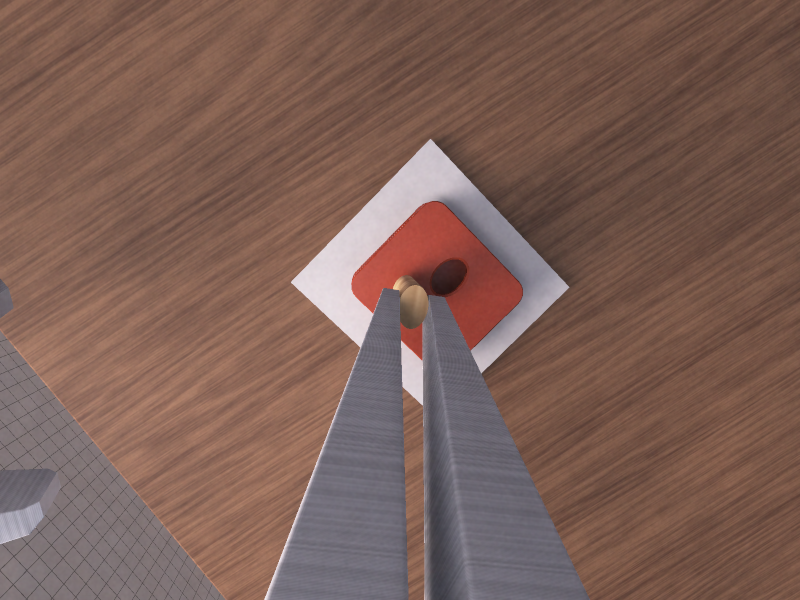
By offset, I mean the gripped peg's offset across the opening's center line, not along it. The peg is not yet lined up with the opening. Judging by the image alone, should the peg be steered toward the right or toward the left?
Toward the right
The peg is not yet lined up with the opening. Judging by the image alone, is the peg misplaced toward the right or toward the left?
Toward the left
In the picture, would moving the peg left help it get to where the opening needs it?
No
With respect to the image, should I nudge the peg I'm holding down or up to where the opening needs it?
up
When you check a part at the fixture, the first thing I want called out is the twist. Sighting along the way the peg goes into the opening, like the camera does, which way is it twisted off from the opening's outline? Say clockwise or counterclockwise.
counterclockwise
